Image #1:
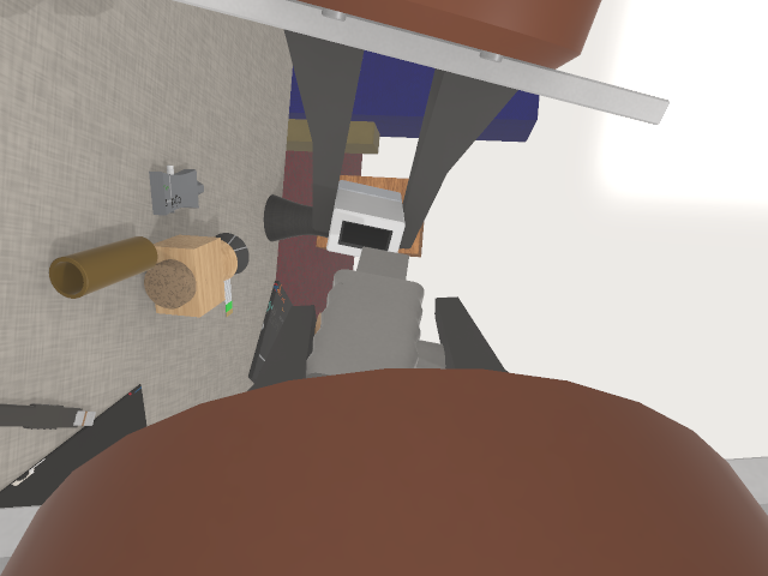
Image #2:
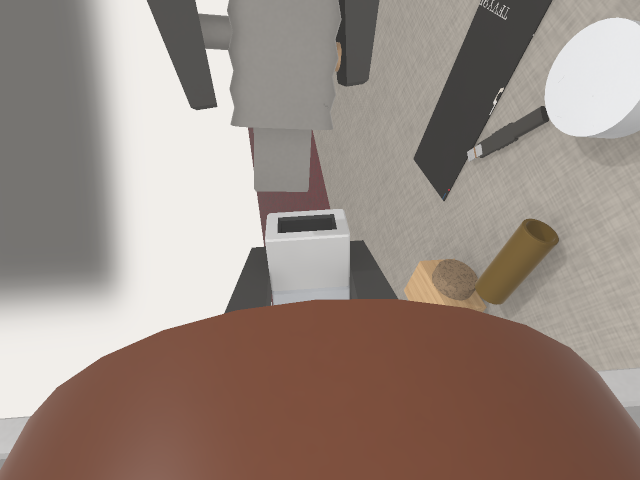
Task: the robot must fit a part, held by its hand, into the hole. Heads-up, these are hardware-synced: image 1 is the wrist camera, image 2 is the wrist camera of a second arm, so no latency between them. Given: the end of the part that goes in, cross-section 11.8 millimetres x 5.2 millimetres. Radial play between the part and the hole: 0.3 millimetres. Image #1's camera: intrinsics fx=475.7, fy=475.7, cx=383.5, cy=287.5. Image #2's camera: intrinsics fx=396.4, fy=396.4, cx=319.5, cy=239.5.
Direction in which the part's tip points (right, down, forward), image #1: [0.12, -0.63, 0.77]
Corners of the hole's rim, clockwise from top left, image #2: (280, 218), (331, 215), (333, 228), (280, 231)
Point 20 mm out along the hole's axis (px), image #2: (301, 141)
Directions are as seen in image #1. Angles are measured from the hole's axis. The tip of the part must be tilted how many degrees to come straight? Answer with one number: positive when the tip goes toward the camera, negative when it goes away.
-8°
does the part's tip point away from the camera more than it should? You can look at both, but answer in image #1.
no
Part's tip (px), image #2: (280, 188)
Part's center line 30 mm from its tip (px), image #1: (367, 343)
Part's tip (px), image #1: (384, 258)
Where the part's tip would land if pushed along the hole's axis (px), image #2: (284, 224)
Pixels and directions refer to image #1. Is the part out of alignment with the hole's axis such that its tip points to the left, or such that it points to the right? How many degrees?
Right, 8°
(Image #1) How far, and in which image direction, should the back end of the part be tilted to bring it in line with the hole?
8° to the right
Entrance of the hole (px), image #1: (365, 237)
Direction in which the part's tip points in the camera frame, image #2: [-0.06, 0.91, 0.40]
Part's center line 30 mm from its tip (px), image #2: (283, 38)
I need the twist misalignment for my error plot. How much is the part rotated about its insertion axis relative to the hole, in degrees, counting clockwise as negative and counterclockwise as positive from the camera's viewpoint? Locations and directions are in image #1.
5°
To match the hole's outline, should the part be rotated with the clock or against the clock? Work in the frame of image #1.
with
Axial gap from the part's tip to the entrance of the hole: 9 mm
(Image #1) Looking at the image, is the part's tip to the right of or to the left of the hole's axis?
Right
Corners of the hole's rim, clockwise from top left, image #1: (344, 223), (390, 232), (385, 251), (340, 242)
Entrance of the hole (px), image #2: (306, 223)
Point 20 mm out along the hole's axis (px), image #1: (363, 274)
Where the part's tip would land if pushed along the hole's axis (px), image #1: (384, 242)
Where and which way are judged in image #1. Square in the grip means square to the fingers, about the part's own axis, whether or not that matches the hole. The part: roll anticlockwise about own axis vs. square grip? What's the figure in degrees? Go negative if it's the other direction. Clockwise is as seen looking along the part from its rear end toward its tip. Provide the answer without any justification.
-10
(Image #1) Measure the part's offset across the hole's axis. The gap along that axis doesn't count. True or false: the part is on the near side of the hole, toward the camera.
False
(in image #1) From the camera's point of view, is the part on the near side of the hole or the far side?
The far side.
